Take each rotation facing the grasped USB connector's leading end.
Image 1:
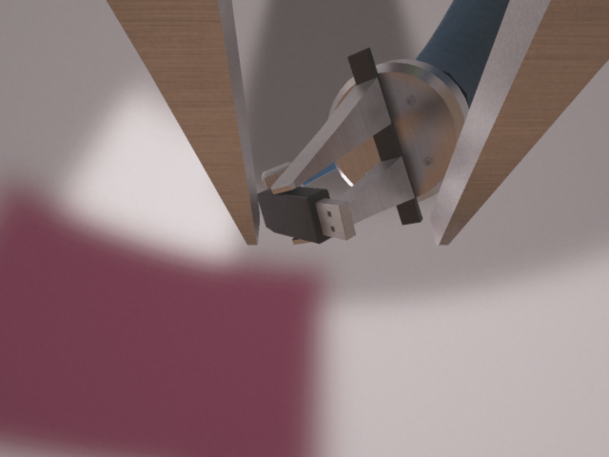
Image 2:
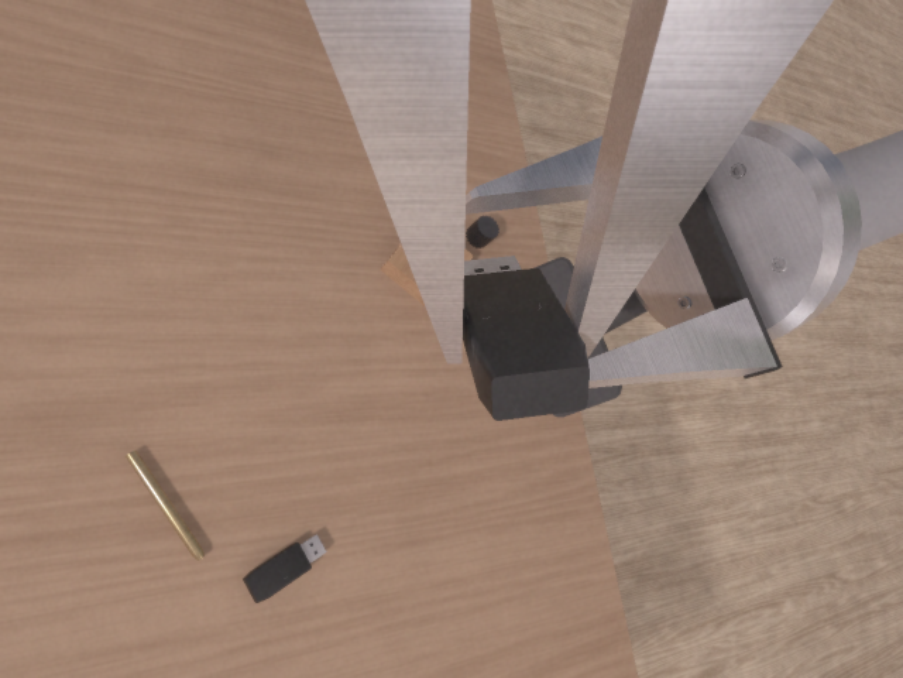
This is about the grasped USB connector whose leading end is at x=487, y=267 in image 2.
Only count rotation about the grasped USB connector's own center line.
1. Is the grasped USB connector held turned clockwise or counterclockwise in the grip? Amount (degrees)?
clockwise, 3.3°

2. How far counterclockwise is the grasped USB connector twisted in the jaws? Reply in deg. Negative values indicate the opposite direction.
-3.3

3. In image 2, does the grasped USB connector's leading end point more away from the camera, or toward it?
away
